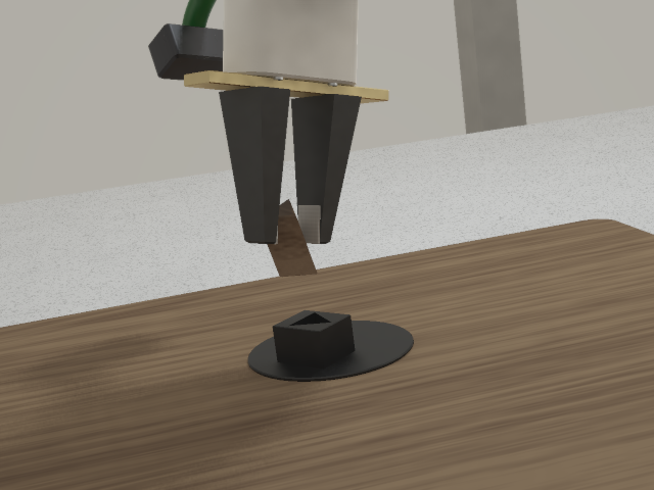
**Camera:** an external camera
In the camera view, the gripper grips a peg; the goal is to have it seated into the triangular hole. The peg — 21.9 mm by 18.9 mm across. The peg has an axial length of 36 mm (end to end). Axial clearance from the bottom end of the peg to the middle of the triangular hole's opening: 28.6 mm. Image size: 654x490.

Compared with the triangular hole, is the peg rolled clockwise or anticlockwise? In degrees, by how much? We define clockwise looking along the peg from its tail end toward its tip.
Clockwise, 15°
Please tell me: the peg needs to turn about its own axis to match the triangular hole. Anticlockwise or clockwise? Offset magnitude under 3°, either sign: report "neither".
Anticlockwise
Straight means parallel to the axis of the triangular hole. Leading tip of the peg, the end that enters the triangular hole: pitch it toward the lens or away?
Toward the lens
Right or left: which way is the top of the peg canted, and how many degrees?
Left, 11 degrees
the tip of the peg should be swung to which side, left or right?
left
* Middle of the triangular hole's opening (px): (311, 320)
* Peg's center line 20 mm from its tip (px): (290, 237)
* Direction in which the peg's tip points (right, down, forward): [0.30, 0.83, 0.47]
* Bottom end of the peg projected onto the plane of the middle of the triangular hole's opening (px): (309, 321)
